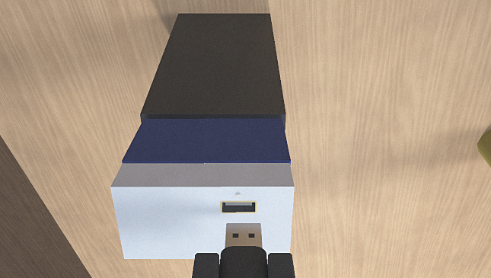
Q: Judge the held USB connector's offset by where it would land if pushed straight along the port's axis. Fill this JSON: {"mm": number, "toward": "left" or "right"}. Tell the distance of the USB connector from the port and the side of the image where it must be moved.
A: {"mm": 2, "toward": "left"}

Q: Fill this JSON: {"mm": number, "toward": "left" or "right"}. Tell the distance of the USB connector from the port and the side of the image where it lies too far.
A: {"mm": 2, "toward": "right"}

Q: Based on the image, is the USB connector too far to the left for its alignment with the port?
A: No

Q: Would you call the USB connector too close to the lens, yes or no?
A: No
